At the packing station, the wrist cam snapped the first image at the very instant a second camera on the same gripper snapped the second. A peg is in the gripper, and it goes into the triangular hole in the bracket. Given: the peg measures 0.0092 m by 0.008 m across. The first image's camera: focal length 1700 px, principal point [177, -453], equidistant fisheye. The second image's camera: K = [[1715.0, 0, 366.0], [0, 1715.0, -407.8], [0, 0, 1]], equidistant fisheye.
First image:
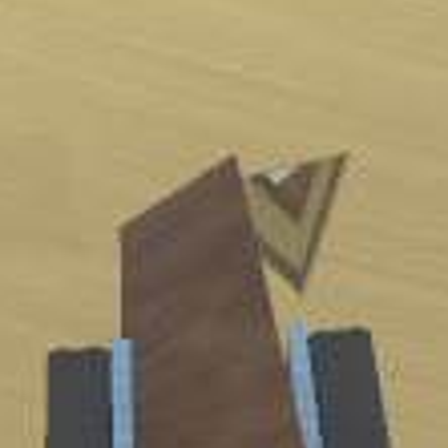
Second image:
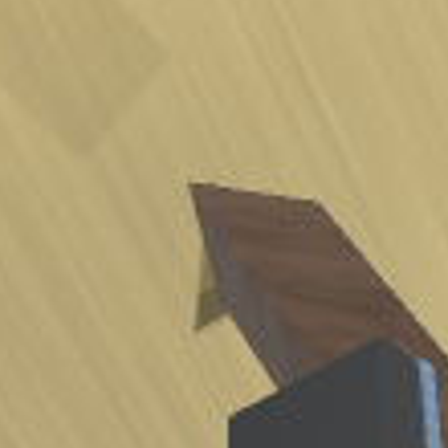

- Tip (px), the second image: [242, 228]
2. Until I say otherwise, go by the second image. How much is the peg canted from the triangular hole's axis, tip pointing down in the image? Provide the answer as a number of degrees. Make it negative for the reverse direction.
-5
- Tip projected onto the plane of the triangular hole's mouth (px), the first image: [204, 193]
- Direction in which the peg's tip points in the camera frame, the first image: [-0.04, 0.04, 1.00]
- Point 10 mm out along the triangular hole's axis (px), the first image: [278, 264]
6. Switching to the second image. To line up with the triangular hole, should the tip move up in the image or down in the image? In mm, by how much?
Down, 5 mm
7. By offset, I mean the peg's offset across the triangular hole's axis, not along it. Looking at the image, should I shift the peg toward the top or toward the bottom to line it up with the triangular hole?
Shift it toward the bottom of the image.
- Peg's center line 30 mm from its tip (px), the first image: [231, 424]
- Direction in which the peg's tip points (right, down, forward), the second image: [-0.37, -0.12, 0.92]
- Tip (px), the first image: [200, 220]
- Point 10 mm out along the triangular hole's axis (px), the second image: [293, 320]
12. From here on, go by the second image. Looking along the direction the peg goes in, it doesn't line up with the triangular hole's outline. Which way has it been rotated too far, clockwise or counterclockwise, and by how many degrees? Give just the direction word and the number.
counterclockwise 20
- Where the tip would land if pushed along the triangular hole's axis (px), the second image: [218, 196]
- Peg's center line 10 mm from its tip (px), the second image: [295, 302]
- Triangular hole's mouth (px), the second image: [248, 260]
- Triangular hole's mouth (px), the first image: [279, 215]
